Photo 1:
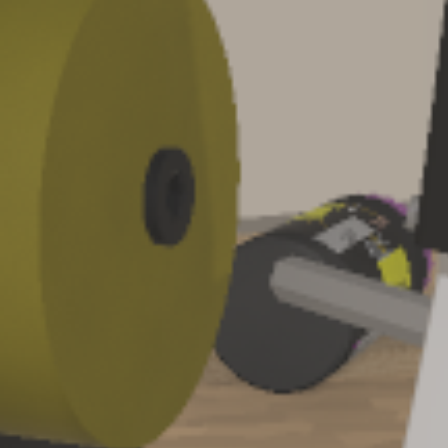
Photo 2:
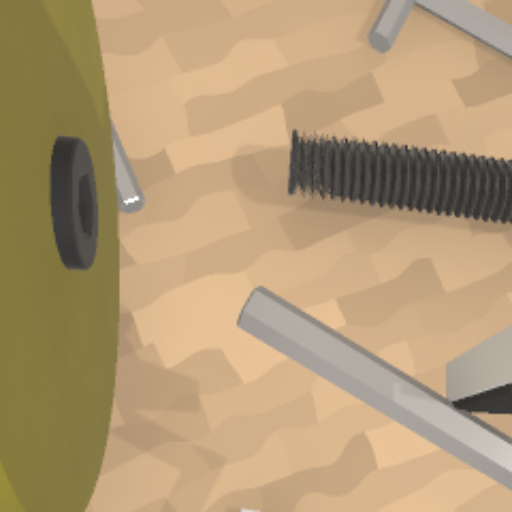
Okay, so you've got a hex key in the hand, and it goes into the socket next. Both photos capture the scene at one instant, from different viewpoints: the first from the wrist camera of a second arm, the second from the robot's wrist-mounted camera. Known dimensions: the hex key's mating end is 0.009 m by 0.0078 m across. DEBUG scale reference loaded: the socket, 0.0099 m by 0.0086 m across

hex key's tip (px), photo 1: (284, 277)
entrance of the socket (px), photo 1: (176, 196)
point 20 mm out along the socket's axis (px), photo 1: (269, 202)
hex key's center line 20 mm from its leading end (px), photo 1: (358, 300)
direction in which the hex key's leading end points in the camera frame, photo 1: [-0.60, -0.20, 0.78]
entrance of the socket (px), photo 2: (86, 206)
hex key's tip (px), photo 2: (247, 304)
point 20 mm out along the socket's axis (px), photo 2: (208, 216)
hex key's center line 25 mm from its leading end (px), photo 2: (362, 374)
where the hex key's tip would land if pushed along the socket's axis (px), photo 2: (98, 294)
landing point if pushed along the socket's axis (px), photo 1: (157, 266)
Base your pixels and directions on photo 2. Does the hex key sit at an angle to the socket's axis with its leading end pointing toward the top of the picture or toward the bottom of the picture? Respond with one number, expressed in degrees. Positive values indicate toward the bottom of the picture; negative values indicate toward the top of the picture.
-27
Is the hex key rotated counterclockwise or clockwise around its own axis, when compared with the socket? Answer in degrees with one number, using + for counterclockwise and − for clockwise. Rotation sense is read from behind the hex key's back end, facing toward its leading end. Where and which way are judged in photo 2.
5
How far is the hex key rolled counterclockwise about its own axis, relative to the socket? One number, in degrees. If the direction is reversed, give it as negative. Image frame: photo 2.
5
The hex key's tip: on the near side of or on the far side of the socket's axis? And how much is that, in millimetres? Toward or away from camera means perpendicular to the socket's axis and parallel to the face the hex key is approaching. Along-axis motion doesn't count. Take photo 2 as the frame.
7 mm to the far side
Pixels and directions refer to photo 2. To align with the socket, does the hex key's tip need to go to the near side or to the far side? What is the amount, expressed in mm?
7 mm to the near side
